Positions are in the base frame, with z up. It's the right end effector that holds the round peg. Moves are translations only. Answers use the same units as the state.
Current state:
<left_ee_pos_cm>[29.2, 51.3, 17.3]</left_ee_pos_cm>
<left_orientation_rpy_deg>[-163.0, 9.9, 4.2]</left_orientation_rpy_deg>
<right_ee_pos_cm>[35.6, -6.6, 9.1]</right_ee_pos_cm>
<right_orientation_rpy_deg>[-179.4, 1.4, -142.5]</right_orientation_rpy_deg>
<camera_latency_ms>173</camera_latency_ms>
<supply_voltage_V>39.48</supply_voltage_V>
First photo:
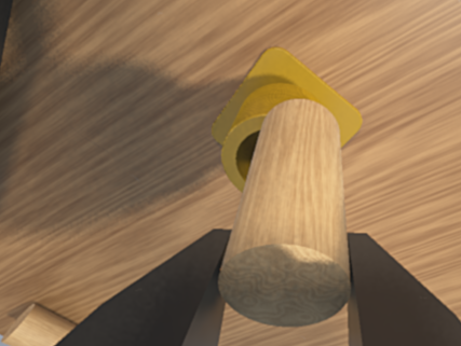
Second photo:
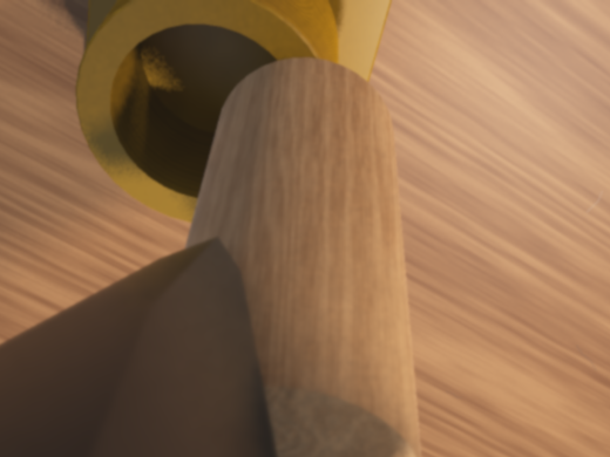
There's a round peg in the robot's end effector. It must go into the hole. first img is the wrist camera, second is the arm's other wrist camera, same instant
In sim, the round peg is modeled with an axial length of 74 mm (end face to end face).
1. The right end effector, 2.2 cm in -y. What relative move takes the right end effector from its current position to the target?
[0.0, -2.2, 0.0]
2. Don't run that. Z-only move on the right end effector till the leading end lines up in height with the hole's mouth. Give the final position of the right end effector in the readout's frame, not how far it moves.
[35.6, -6.6, 9.0]
